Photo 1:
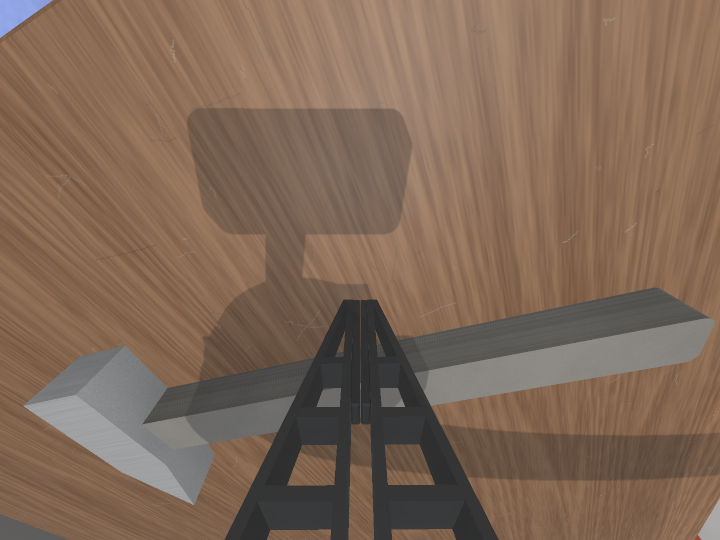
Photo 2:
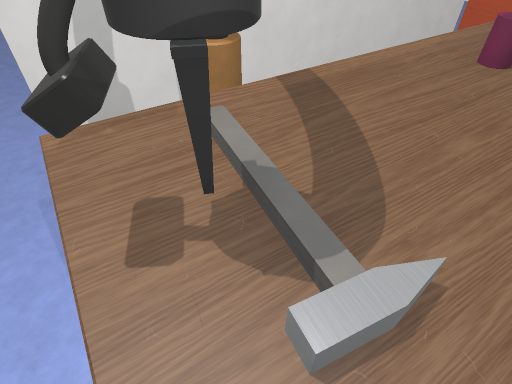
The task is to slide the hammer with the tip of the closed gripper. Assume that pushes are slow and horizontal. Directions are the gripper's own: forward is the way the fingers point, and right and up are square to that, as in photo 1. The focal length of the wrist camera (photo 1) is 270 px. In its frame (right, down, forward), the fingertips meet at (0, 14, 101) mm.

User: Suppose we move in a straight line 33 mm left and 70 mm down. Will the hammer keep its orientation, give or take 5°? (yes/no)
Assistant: no

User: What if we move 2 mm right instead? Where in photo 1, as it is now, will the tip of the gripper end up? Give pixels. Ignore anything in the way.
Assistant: (366, 308)
